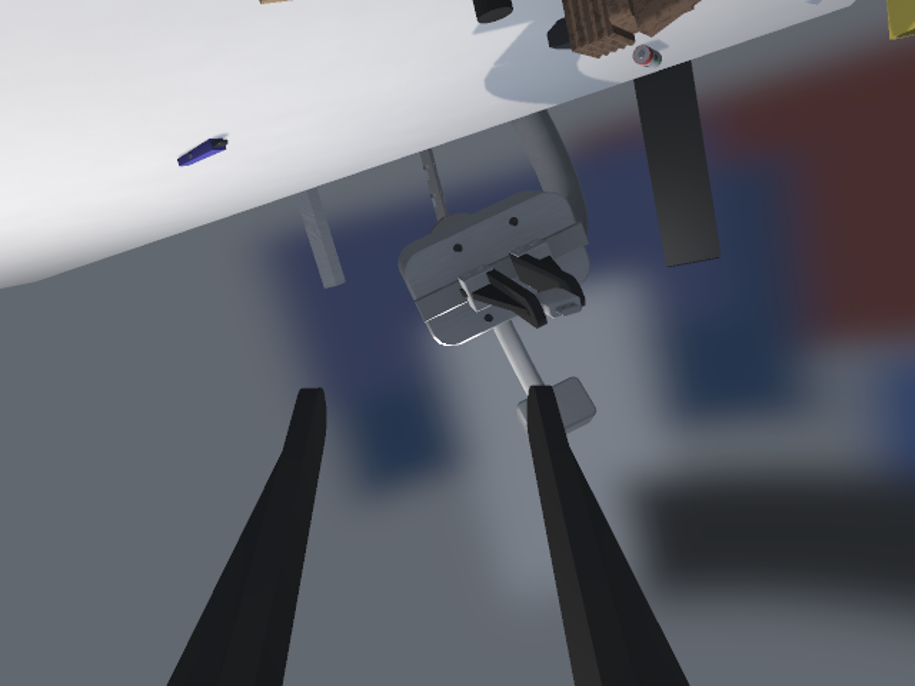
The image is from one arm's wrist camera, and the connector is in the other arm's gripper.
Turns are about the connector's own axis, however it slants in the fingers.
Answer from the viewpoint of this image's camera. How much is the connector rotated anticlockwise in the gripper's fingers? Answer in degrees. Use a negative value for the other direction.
-10
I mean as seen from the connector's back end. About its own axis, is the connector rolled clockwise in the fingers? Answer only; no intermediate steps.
no
